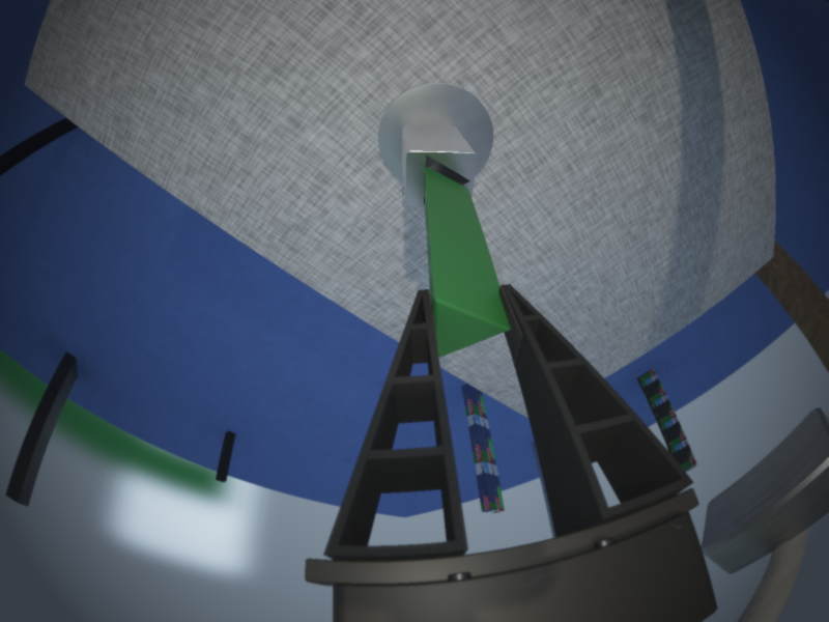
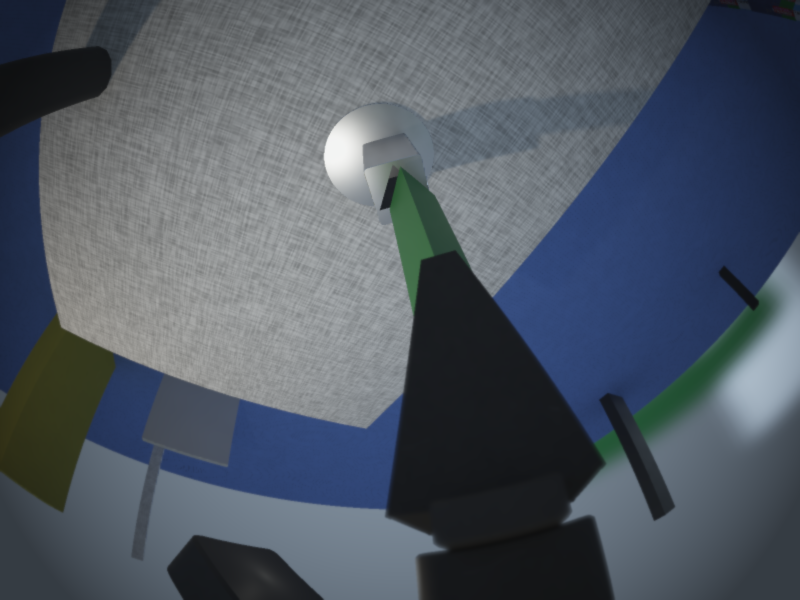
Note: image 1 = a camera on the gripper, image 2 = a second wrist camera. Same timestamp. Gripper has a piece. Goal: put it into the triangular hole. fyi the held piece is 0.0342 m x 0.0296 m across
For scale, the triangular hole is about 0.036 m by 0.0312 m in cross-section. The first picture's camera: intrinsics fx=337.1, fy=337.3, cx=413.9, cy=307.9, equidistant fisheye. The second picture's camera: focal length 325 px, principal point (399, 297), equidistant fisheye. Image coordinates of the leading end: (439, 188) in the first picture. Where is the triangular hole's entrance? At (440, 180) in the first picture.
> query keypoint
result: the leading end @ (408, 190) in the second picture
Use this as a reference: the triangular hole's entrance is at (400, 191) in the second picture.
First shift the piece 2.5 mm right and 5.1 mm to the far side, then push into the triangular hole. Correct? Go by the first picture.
No. That move goes the wrong way. Swing the piece's tail end 3.1° right, pivoting on its leading end. Twist it 3.4° clockwise, as seen from its tail end. Shift the piece 2.5 mm right and 5.1 mm to the near side. Then slide it straight in.

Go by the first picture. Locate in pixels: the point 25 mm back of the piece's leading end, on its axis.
(441, 204)

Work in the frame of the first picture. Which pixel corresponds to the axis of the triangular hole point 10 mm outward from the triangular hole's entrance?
(442, 186)

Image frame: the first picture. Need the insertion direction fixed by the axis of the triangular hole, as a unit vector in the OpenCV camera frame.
[-0.06, -0.69, 0.72]

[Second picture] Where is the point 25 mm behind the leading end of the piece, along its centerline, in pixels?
(414, 206)

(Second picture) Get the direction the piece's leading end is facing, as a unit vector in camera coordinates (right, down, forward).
[-0.13, -0.68, 0.72]

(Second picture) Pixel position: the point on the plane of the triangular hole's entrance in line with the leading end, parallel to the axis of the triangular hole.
(408, 189)

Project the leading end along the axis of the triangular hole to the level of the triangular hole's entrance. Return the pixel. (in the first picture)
(438, 187)
